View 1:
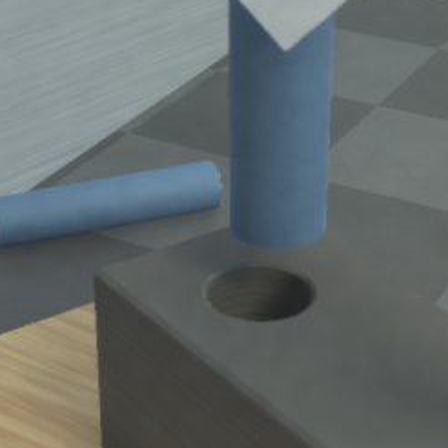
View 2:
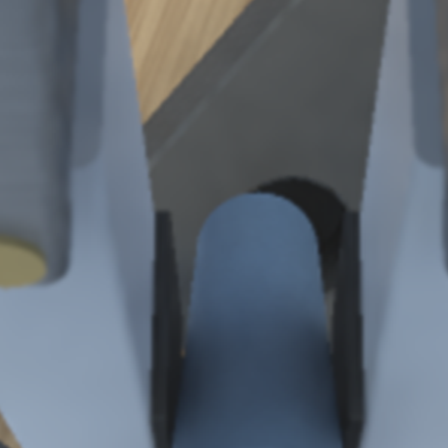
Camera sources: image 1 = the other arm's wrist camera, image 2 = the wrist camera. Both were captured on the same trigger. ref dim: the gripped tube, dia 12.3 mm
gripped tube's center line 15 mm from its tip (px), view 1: (279, 114)
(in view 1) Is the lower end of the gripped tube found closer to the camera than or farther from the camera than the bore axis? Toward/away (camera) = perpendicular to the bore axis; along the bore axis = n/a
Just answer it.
farther
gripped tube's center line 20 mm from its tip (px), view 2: (257, 322)
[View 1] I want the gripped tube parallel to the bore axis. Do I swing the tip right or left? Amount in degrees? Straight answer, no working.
1° left
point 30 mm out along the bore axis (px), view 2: (306, 341)
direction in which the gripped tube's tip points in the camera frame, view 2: [0.00, -0.44, 0.90]
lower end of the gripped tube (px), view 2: (257, 251)
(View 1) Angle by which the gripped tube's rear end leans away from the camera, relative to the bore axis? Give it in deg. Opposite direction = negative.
1
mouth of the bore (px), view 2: (291, 243)
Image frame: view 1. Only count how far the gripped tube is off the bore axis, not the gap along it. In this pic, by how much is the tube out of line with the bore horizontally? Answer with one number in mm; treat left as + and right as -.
-2 mm
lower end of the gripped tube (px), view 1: (277, 225)
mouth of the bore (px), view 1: (259, 290)
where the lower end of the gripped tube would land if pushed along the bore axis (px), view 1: (275, 277)
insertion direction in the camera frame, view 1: [-0.03, 0.83, 0.55]
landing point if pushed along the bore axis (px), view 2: (255, 231)
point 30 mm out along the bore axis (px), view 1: (267, 67)
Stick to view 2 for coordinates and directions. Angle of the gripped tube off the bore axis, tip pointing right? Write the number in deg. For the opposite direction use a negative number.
1
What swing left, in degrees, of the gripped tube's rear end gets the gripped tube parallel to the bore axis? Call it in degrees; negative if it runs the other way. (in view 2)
-1
